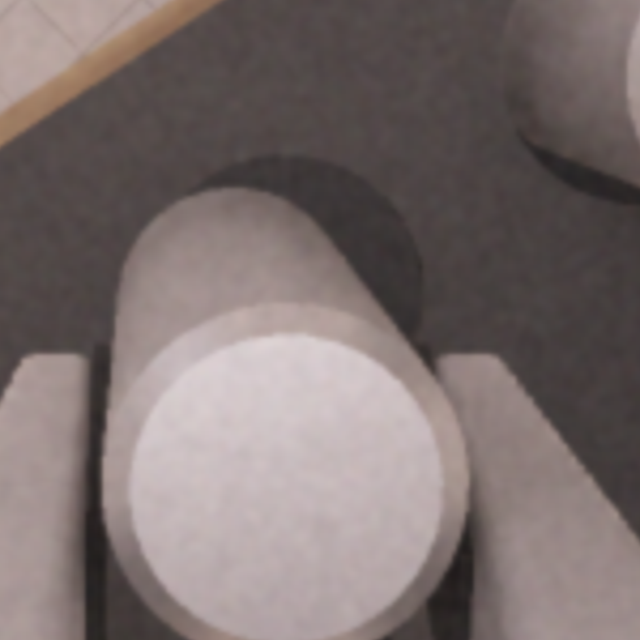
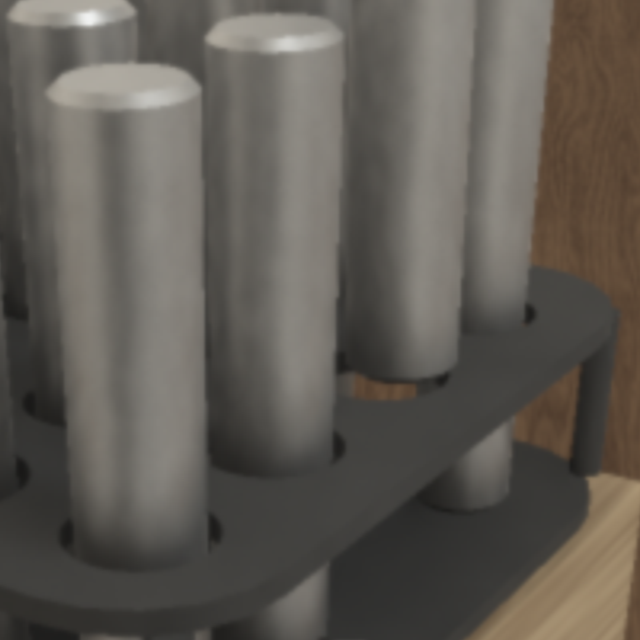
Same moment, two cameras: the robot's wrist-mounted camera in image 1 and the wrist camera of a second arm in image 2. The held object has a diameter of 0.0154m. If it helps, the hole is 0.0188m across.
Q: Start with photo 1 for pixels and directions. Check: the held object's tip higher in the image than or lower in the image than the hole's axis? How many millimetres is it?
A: Lower, 0.4 mm
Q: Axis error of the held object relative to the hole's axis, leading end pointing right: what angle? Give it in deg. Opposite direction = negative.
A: -1
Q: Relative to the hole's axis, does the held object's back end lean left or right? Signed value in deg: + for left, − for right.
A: -1
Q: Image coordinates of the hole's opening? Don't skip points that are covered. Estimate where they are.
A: [283, 295]
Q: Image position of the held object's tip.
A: [232, 301]
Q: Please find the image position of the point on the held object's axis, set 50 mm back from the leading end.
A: [259, 397]
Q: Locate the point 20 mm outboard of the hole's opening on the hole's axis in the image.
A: [292, 324]
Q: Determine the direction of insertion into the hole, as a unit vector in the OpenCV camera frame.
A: [0.02, -0.14, 0.99]
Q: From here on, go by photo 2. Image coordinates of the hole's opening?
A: [380, 373]
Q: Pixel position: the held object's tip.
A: [400, 366]
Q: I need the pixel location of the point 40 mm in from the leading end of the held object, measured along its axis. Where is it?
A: [410, 64]
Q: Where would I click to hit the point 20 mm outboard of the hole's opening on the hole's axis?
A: [386, 229]
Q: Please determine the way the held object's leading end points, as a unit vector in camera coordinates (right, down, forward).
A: [0.04, 0.84, 0.54]
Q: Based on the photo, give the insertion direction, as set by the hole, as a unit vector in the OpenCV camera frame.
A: [0.02, 0.84, 0.54]
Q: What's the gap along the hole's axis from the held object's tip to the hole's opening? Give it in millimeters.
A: 0.3 mm
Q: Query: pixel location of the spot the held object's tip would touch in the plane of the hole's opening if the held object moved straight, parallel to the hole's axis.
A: [400, 368]
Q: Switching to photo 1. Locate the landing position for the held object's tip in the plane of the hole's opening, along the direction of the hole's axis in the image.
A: [232, 301]
